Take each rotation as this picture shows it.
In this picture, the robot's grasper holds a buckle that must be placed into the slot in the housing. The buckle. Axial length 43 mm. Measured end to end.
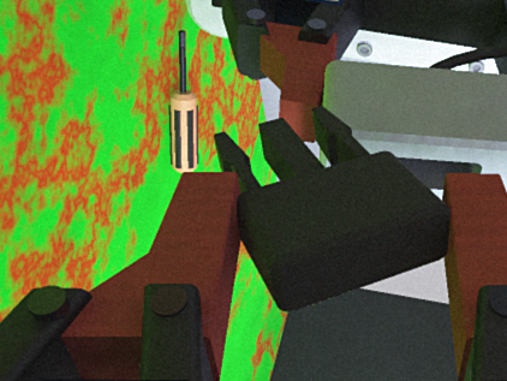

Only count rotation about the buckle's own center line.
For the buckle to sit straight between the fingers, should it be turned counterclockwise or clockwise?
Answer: clockwise
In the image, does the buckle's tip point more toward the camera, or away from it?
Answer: away
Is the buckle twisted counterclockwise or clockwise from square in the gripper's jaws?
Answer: counterclockwise
